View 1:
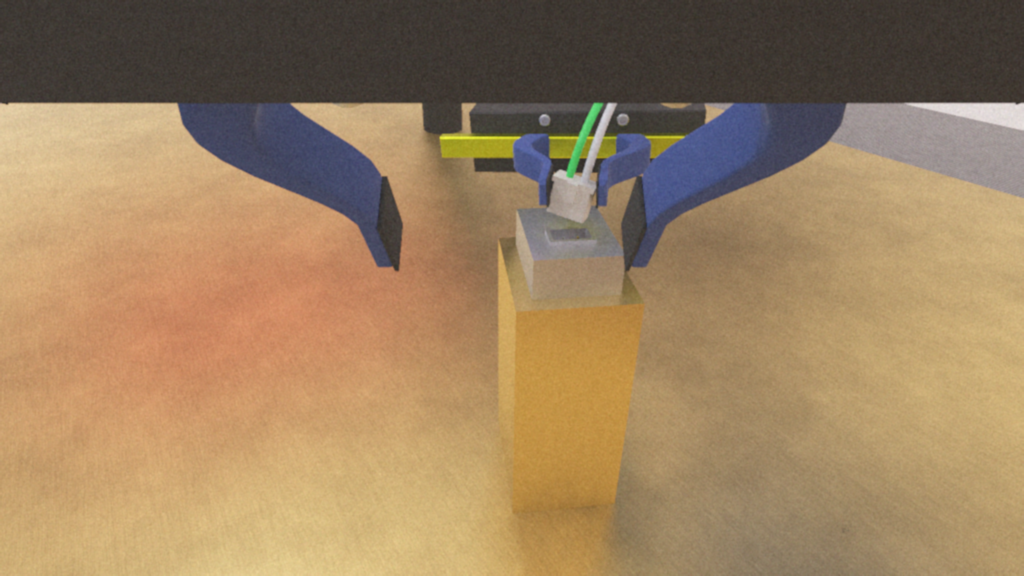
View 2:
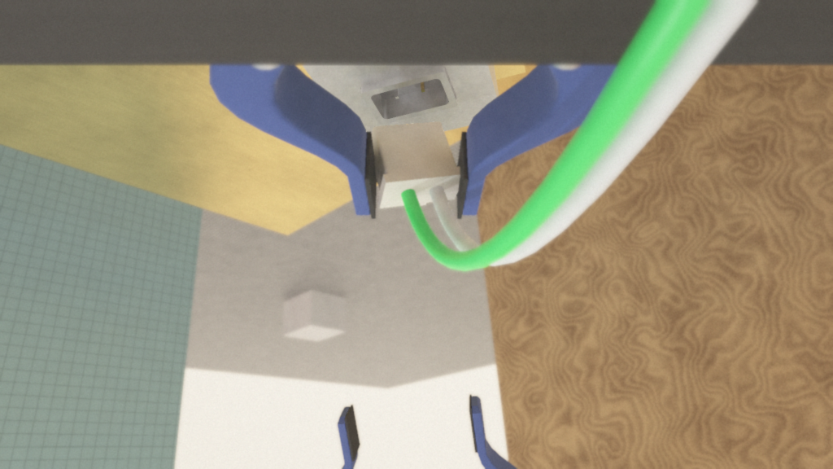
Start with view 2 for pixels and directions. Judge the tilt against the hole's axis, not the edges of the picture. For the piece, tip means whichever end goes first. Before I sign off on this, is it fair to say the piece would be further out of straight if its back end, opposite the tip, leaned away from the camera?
No
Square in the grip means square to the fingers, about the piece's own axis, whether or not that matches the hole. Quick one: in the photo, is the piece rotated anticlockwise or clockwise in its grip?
It's rotated clockwise in its grip.
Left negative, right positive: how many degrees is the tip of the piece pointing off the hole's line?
-11°
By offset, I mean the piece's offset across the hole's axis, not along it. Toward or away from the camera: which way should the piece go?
Toward the camera
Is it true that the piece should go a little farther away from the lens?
No
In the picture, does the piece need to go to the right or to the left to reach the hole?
It needs to go to the right.
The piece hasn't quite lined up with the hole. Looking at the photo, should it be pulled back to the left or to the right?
It should be pulled back to the right.
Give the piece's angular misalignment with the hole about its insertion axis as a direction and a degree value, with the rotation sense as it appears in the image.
clockwise 29 deg
